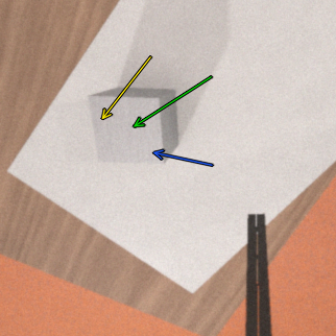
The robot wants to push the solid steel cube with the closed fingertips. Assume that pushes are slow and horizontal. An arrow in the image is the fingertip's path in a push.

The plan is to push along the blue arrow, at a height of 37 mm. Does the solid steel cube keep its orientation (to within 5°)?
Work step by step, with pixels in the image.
The push goes from [212, 165] to [154, 152].
In the image, it goes mostly left.
The center of mass is at [139, 123]. Projected to the push's height, it's at [134, 126].
The push's line passes below the center of mass.
Pushing left, below the center of mass, turns it clockwise.
Answer: No
